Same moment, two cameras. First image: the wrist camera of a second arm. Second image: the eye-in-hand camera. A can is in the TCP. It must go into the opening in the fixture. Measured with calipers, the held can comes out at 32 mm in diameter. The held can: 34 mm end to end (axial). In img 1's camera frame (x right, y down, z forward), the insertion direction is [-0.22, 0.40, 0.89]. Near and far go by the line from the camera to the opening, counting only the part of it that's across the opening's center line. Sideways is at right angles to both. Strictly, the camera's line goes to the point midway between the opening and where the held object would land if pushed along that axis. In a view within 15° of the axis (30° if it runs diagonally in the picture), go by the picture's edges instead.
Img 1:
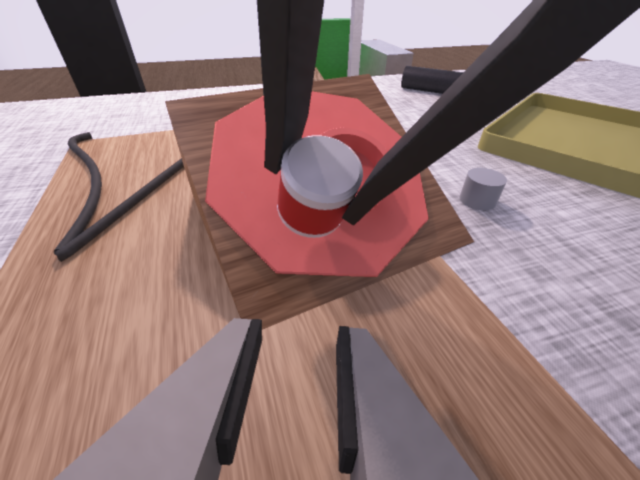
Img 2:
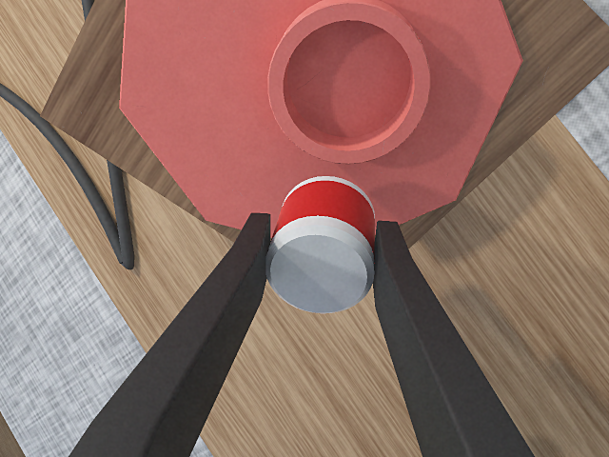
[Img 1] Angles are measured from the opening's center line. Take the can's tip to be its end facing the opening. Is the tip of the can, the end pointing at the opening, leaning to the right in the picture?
Yes
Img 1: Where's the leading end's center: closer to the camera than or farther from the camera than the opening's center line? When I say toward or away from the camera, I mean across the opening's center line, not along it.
Closer
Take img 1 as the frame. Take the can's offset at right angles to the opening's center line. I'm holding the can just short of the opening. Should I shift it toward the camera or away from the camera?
I should shift it away from the camera.
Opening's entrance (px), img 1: x=353, y=162
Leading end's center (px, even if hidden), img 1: x=310, y=209
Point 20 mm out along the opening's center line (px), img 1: x=366, y=137
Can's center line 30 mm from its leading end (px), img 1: x=322, y=171
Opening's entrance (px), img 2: x=347, y=89
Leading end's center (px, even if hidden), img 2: x=328, y=215
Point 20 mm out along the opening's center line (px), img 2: x=347, y=111
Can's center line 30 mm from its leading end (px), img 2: x=319, y=267
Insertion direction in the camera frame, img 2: [0.08, -0.52, 0.85]
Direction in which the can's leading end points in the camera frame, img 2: [0.12, -0.53, 0.84]
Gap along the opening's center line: 4 mm
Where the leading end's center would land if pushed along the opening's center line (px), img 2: x=328, y=209
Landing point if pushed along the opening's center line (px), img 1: x=308, y=213
